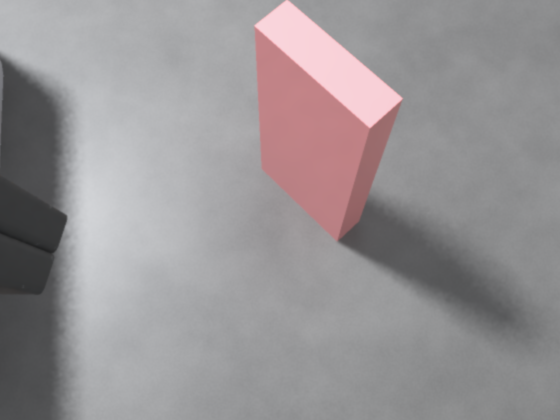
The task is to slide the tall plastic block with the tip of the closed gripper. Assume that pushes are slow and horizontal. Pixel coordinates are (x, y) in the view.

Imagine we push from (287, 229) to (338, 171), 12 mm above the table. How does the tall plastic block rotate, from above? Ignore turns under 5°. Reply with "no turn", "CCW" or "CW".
CCW
